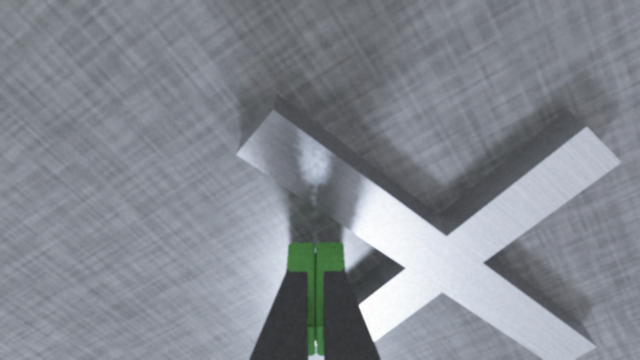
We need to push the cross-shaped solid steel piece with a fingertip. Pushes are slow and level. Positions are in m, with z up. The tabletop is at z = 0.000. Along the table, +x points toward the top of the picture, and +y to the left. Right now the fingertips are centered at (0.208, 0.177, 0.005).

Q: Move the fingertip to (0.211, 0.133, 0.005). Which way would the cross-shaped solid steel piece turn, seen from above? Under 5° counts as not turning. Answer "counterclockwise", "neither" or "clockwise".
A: neither

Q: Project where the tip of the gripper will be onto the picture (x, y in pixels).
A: (456, 250)

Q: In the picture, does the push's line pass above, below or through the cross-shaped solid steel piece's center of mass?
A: Through it

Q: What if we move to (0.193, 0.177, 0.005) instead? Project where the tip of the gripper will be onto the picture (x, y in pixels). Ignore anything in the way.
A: (314, 289)
